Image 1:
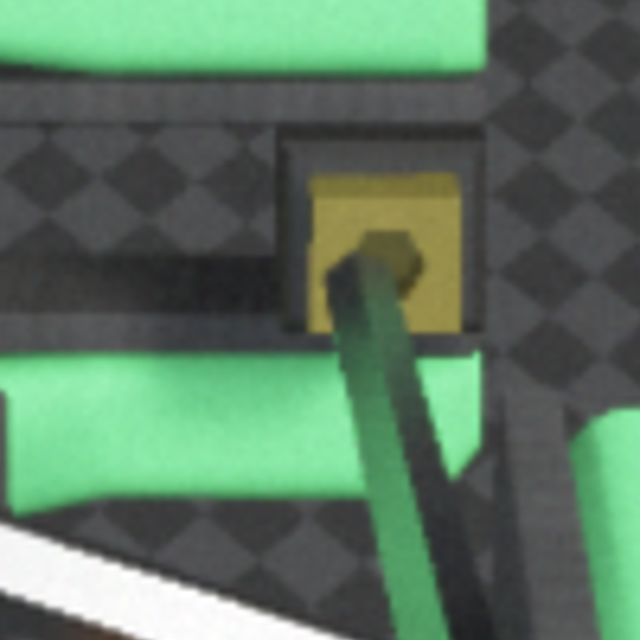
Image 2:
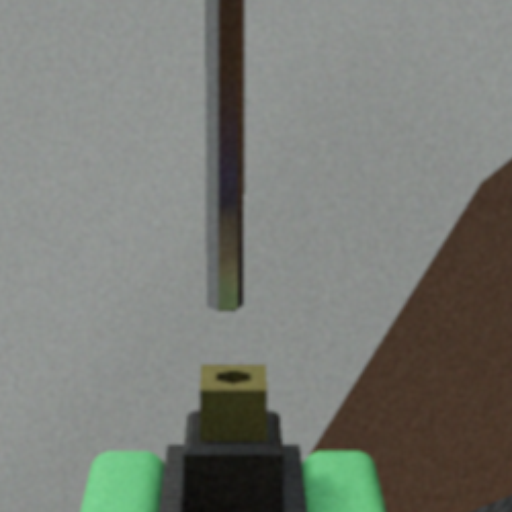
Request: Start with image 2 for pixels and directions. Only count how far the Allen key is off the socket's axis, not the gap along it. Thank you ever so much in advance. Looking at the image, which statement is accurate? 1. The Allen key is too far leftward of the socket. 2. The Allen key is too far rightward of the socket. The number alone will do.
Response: 1

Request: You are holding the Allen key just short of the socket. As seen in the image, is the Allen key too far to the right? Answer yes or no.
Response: No

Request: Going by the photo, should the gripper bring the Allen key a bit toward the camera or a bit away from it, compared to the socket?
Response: A bit away from the camera, 1.4 mm.

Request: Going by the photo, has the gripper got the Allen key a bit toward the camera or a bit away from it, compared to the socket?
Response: A bit toward the camera, 1.4 mm.

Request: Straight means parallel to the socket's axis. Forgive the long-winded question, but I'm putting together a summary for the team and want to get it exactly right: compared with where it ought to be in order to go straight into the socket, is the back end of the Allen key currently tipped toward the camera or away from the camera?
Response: Away

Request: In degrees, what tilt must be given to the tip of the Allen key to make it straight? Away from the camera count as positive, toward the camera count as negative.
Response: +2°
